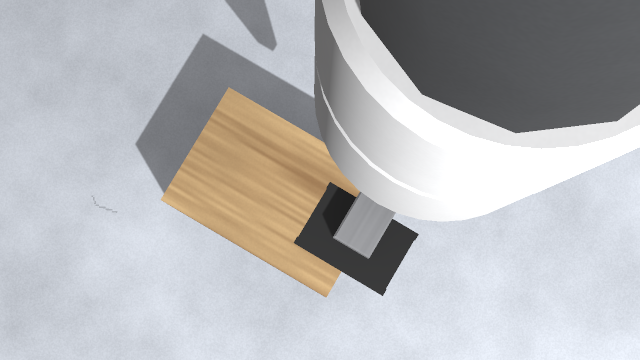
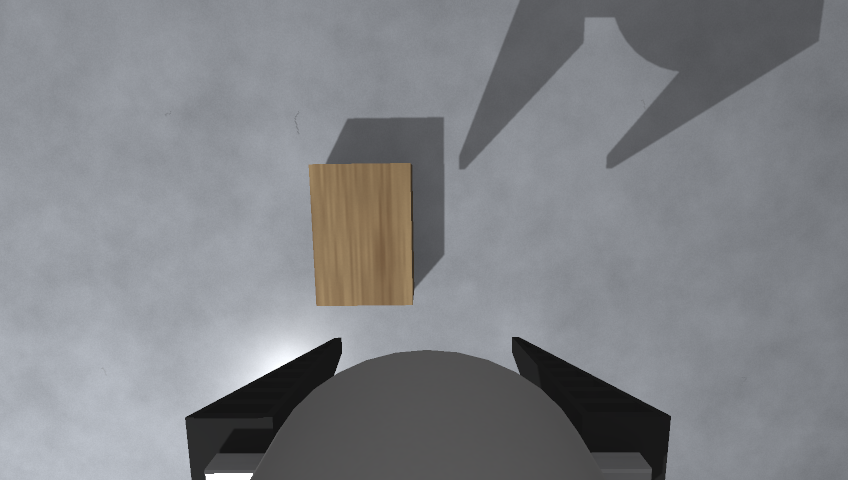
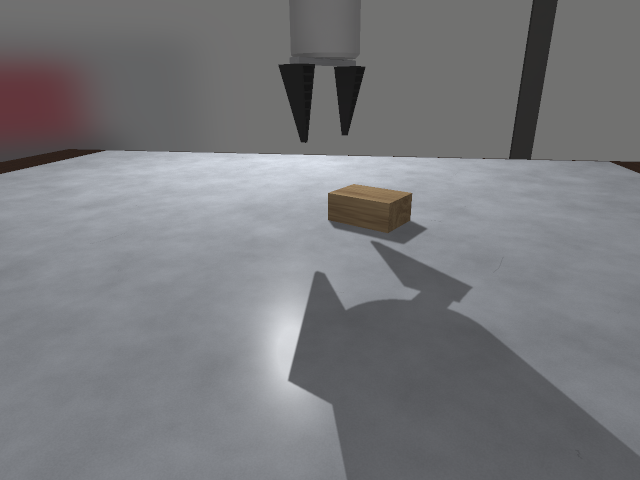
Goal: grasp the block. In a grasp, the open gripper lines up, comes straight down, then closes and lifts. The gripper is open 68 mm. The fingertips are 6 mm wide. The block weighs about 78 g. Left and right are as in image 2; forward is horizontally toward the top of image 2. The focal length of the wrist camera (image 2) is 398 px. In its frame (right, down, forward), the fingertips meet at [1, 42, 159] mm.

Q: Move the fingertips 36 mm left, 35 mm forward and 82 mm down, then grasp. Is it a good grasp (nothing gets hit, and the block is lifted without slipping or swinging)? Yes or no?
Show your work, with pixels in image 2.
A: Open fingertips: [308, 232] and [423, 231]
Their height above the table: 10 mm
Way in: clear.
The fingers overlap it by 22 mm from their tips.
Width at the pads: 52 mm
Once gripped, the pads press on it head-on.
Weight: about 78 g
Center of mass: [366, 232], 1 mm horizontally from the middle of where it's gripped
The pads can hold that.
Answer: Yes

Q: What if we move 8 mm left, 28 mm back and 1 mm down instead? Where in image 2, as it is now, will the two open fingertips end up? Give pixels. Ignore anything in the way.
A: [325, 408] and [490, 408]

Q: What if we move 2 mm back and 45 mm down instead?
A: [360, 312] and [493, 311]
